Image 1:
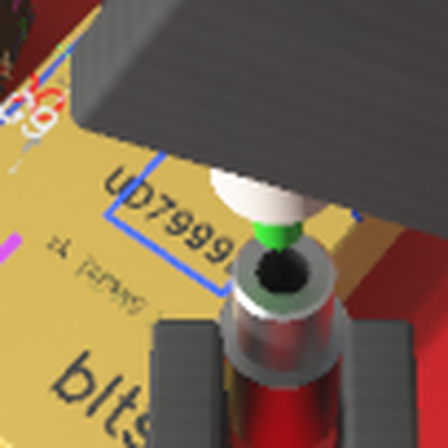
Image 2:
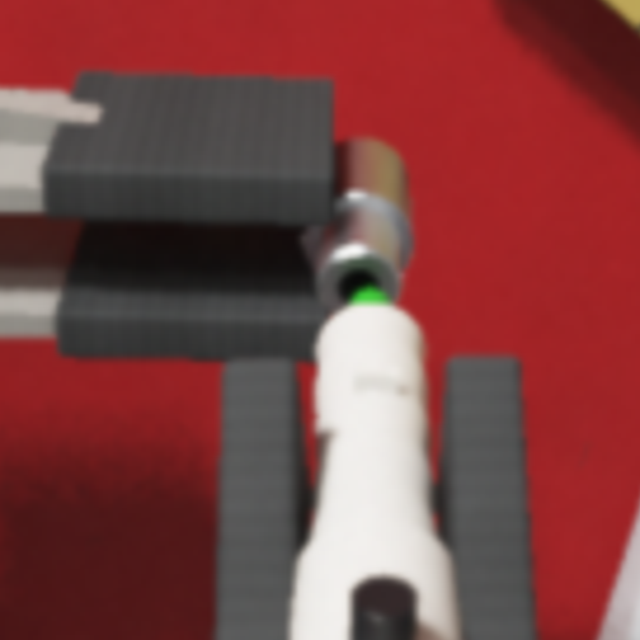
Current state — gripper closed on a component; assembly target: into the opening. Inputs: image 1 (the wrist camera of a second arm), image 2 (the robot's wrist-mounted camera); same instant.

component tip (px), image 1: [278, 228]
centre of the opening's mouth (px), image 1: [283, 271]
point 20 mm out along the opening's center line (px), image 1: [283, 122]
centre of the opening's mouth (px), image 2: [359, 287]
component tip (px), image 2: [371, 307]
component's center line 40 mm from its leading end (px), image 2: [375, 562]
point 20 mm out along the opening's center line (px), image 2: [359, 393]
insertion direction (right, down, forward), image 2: [-0.02, -0.57, 0.82]
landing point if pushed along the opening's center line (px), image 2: [370, 285]
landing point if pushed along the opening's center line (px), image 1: [278, 259]
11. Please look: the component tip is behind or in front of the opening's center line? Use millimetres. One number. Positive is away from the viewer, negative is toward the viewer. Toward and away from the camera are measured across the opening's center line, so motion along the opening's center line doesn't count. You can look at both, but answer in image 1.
1.1
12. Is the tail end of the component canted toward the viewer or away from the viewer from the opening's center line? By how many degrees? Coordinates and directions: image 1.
Hard to tell from this view: somewhere between 7 deg toward and 22 deg away. I'd look again from closer, or from another side.
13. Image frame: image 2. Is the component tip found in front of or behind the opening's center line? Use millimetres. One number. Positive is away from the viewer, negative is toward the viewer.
-0.3
